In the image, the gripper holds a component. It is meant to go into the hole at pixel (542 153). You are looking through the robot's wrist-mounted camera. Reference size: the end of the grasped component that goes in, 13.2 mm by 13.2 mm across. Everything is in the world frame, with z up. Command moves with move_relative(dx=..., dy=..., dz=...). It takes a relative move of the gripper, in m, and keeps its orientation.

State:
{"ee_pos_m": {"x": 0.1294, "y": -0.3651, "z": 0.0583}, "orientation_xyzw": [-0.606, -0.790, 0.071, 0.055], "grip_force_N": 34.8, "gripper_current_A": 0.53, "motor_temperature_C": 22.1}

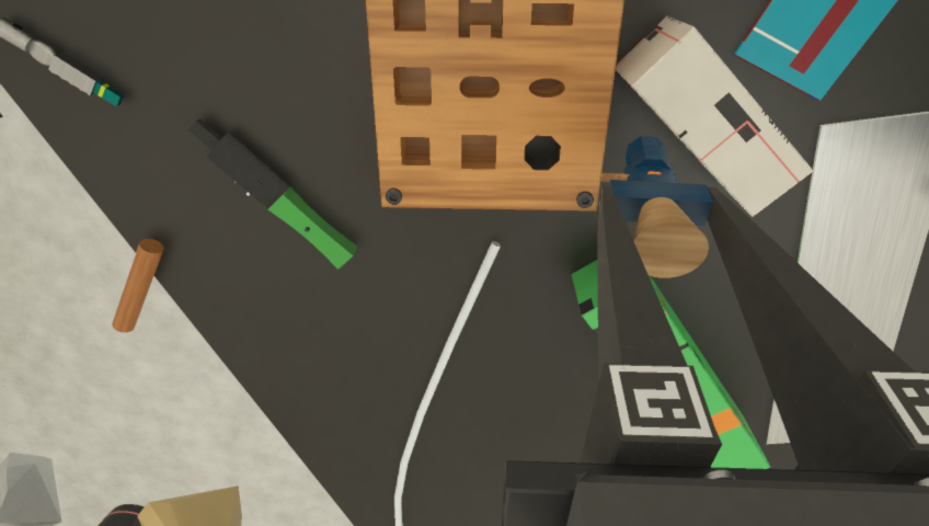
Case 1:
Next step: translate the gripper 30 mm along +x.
move_relative(dx=0.0300, dy=0.0000, dz=0.0000)
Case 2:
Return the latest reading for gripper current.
0.53 A
